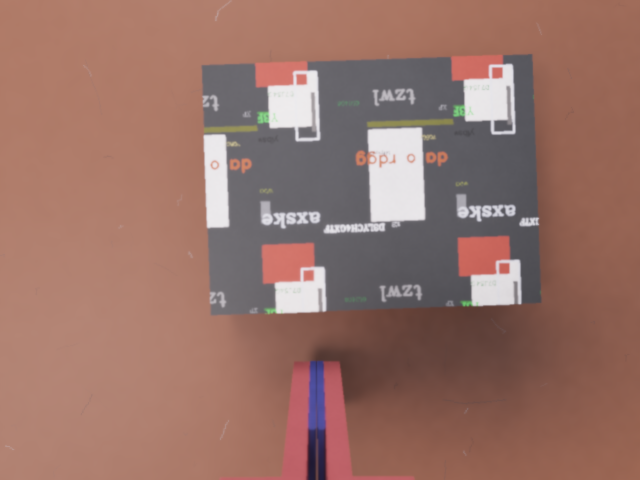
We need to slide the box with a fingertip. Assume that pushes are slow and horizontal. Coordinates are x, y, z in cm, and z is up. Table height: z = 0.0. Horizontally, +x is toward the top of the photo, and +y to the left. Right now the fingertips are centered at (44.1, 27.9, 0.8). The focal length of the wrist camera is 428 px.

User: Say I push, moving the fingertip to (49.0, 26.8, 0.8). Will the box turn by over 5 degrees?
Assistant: No

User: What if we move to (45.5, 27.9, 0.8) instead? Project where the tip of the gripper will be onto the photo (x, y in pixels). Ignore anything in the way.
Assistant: (316, 345)

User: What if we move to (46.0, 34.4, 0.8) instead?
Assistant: (119, 330)
